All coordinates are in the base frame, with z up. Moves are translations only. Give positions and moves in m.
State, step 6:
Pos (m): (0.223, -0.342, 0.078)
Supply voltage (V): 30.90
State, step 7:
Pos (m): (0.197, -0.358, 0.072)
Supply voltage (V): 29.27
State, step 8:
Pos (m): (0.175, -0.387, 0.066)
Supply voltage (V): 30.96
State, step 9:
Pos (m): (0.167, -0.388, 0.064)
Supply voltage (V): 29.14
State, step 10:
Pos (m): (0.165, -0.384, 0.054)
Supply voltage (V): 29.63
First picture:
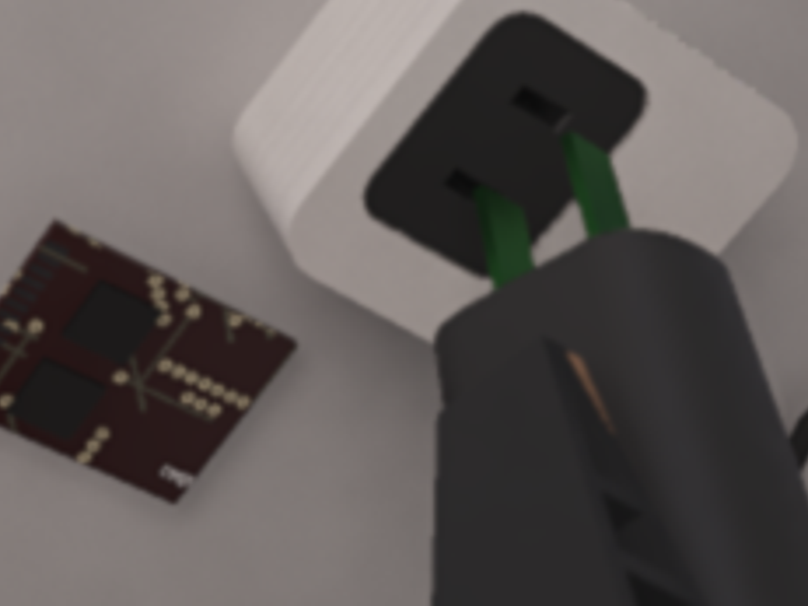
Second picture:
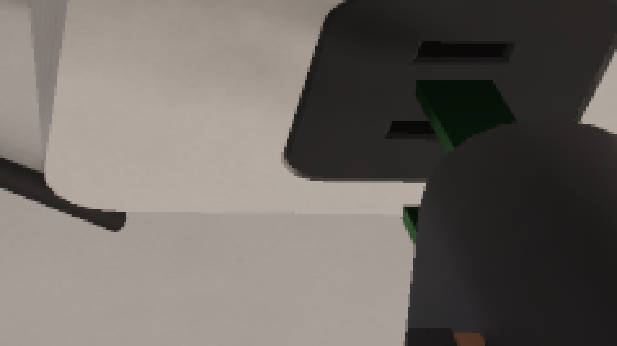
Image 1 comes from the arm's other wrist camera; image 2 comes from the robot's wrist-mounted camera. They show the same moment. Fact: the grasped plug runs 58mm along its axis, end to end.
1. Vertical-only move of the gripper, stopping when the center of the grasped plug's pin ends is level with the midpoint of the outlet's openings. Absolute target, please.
(0.165, -0.384, 0.049)
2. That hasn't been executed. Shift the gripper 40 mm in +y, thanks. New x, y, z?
(0.165, -0.344, 0.054)
